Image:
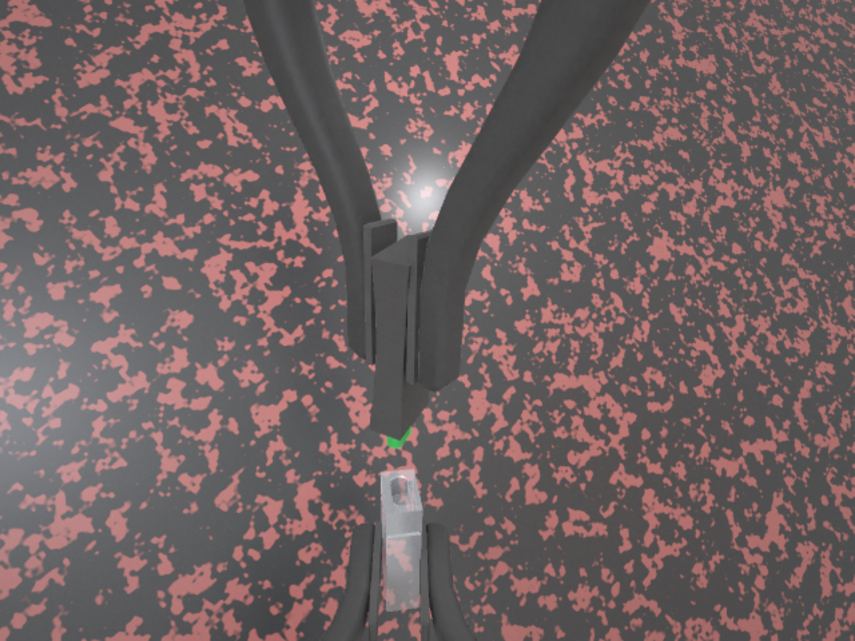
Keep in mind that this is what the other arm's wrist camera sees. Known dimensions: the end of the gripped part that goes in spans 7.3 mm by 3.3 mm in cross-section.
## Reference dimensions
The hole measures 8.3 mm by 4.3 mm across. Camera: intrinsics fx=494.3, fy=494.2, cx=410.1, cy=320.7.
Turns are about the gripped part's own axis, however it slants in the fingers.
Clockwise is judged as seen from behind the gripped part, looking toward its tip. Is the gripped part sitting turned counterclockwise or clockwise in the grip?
Counterclockwise
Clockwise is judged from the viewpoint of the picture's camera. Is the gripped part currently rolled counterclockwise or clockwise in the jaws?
Counterclockwise
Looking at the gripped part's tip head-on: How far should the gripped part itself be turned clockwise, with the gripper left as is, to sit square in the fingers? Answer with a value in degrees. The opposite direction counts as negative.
-15
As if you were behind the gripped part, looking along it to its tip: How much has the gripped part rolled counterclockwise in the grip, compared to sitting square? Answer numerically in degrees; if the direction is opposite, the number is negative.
15
